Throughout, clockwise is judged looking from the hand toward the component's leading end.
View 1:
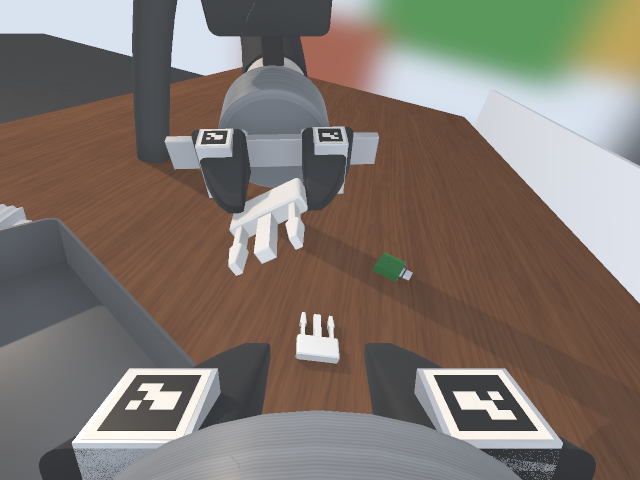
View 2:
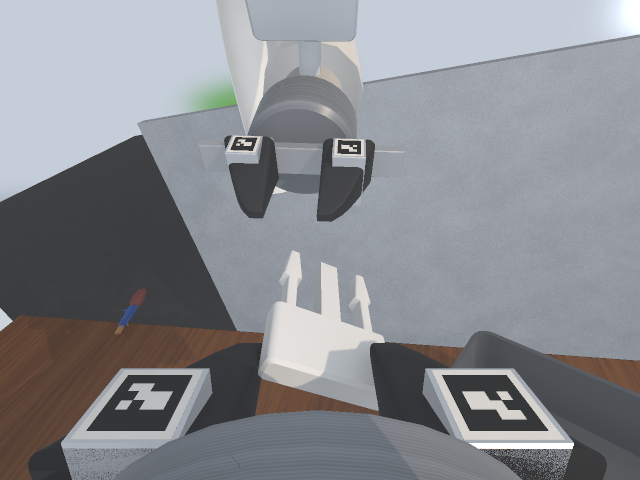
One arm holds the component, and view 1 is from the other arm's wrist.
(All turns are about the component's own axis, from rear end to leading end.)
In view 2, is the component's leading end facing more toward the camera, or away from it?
away
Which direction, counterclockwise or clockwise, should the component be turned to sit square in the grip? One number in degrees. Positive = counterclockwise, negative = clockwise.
26
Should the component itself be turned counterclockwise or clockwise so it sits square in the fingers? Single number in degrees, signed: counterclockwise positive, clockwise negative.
26
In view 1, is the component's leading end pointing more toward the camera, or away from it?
toward
